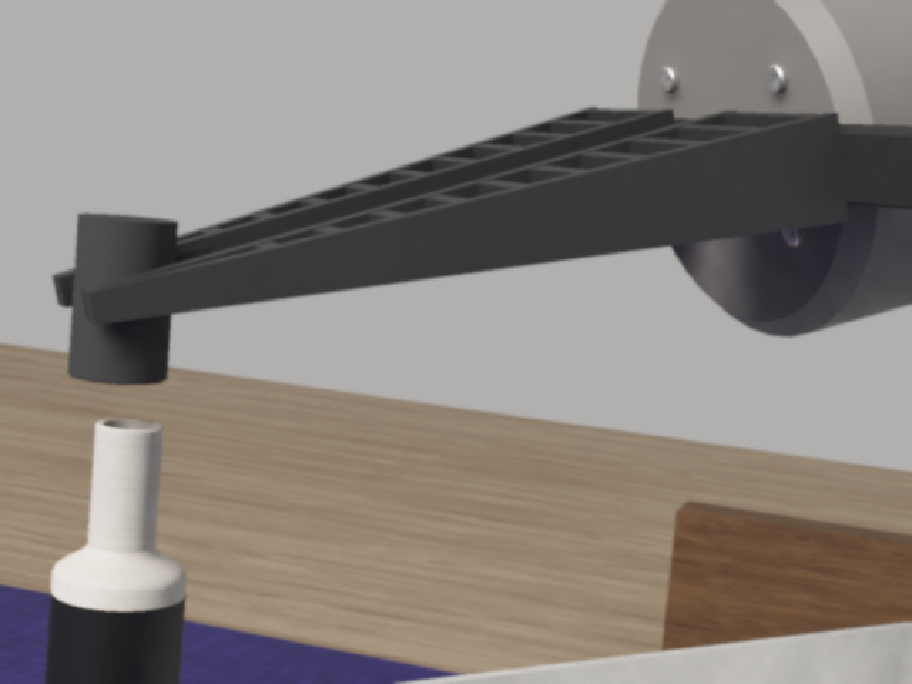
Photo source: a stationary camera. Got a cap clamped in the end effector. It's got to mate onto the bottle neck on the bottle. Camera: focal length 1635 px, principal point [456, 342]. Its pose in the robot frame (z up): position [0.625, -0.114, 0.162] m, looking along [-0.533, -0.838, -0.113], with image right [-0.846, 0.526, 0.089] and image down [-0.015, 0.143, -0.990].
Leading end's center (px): [117, 377]
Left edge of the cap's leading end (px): [67, 374]
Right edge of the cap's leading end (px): [166, 380]
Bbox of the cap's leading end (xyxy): [68, 369, 166, 385]
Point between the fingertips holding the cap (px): [72, 298]
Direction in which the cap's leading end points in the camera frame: [-0.09, 0.99, 0.11]
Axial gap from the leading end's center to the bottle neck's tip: 8 mm
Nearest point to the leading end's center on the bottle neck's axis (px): [133, 376]
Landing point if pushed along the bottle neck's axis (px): [114, 426]
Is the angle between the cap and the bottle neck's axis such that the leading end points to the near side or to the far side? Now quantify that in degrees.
0 degrees
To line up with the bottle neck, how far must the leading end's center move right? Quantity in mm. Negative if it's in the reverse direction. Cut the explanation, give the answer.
+2
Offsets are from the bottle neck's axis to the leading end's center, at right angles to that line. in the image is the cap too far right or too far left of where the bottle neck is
too far left
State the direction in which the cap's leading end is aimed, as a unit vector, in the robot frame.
[0.00, 0.00, -1.00]
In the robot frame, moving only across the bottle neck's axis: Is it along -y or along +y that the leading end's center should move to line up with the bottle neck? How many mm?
-y, 1 mm
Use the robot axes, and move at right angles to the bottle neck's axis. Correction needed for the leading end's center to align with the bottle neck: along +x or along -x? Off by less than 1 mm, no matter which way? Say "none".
-x
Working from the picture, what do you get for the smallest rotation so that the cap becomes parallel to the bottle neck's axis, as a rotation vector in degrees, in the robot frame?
[0, 0, 0]
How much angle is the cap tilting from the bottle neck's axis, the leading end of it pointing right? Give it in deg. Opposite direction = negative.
0
